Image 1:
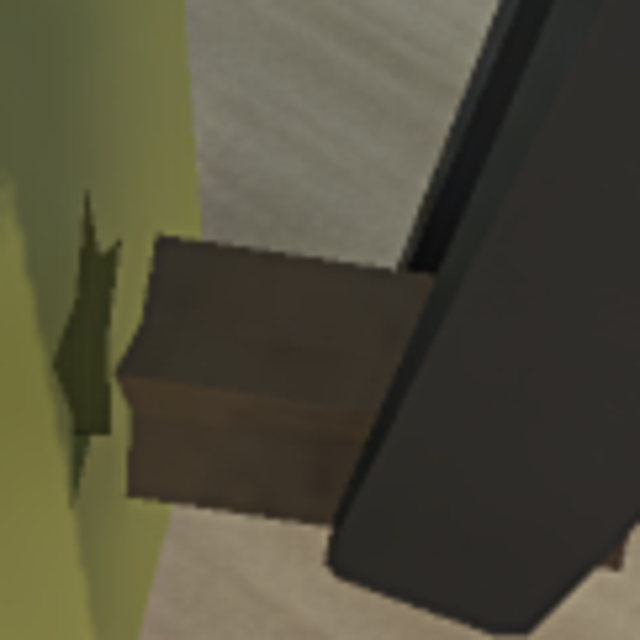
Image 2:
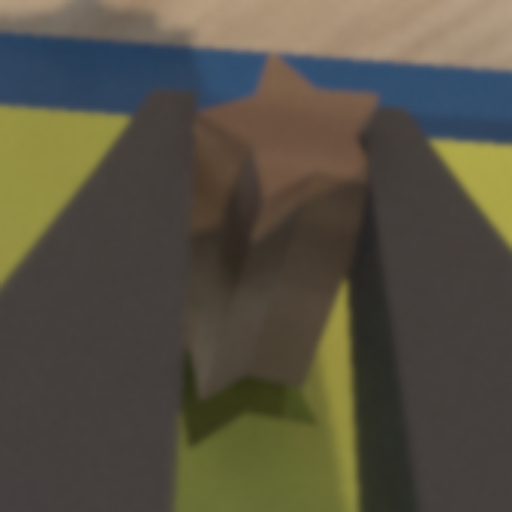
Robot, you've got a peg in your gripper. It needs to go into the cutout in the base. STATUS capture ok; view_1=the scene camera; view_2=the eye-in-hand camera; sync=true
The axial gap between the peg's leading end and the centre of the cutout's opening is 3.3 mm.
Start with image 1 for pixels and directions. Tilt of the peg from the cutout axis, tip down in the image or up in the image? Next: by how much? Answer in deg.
Up, 4°
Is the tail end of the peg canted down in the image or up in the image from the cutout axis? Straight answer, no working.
Down
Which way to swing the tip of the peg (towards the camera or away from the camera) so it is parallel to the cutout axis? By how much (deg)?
Towards, 5°
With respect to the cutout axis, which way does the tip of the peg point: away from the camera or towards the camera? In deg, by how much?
Away, 5°
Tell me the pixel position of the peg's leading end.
(152, 362)
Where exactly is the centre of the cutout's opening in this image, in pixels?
(89, 348)
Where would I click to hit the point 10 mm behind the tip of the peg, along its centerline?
(335, 390)
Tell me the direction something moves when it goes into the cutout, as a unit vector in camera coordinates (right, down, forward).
[-1.00, -0.08, -0.05]
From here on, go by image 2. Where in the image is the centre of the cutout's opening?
(228, 362)
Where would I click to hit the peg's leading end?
(232, 333)
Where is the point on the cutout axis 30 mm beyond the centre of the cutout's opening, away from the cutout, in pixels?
(258, 130)
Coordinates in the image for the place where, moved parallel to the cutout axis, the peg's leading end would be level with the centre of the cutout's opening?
(229, 355)
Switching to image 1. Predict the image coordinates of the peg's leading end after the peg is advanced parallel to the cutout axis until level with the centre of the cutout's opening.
(89, 357)
